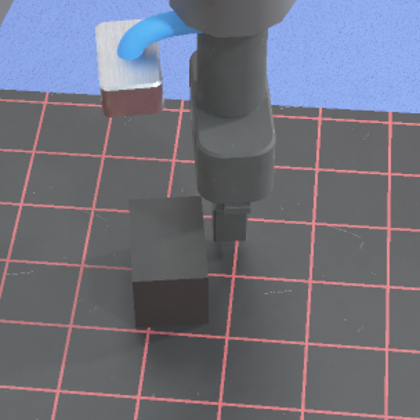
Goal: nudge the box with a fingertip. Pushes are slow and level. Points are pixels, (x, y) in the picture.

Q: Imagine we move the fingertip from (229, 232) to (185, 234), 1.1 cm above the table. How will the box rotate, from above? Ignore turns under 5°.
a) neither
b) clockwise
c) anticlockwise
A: c
